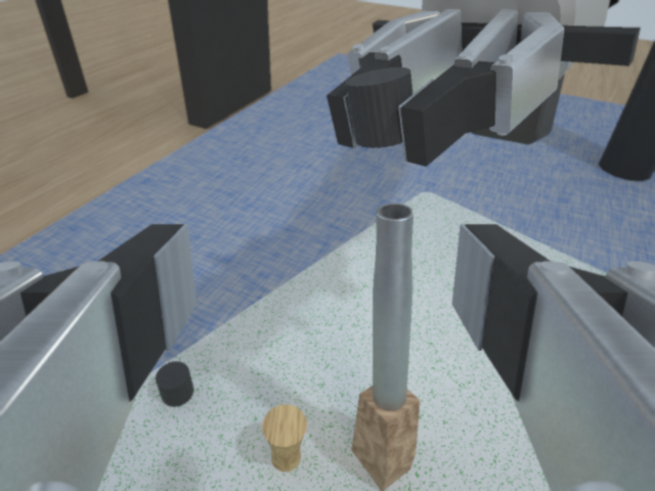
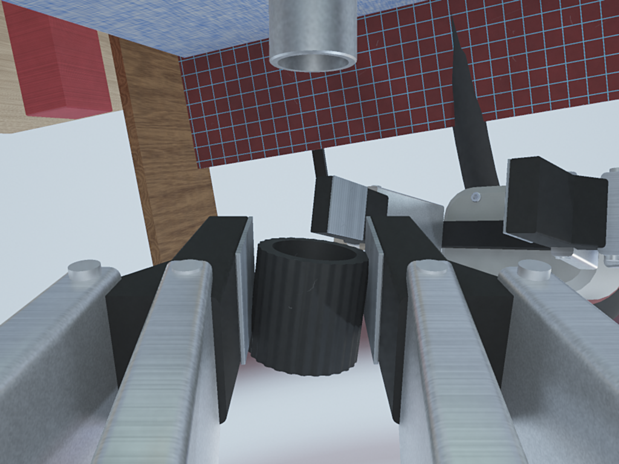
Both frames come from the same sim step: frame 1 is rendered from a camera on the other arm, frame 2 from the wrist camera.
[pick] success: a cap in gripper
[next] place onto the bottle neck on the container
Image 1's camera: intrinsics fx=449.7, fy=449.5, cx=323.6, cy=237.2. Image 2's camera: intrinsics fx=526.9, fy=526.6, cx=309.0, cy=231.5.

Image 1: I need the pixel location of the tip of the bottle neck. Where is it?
[394, 211]
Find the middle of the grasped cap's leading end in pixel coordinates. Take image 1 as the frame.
[385, 136]
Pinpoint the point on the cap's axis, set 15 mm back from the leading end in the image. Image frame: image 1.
[380, 97]
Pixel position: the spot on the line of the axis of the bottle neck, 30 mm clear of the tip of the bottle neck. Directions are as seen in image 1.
[396, 145]
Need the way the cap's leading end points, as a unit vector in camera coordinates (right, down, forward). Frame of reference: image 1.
[0.20, 0.84, 0.50]
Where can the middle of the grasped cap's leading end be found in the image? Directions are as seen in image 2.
[314, 249]
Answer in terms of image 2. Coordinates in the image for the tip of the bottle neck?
[313, 63]
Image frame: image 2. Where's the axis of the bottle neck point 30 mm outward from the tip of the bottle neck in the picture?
[313, 223]
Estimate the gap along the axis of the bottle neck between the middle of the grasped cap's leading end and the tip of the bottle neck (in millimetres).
36
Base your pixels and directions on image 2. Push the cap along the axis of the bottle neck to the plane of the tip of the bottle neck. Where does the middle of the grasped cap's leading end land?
[313, 72]
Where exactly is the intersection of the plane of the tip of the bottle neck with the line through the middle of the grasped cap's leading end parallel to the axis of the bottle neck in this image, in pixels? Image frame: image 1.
[384, 218]
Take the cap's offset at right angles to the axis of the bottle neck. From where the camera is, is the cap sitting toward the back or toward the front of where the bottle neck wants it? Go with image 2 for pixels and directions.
back
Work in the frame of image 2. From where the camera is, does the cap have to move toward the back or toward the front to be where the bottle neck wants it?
front
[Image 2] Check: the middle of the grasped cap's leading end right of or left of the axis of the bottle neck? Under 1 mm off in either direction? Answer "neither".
neither
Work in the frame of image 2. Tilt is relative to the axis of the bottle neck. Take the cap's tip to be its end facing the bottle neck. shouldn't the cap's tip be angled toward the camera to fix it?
no
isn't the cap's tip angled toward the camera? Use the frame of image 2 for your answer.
yes
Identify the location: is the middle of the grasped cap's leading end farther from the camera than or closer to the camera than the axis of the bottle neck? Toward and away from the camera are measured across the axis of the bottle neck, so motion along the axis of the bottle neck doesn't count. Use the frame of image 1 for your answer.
closer
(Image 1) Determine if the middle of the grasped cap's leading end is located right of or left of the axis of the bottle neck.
left
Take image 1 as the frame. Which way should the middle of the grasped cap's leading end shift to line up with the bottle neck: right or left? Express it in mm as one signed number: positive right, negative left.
4
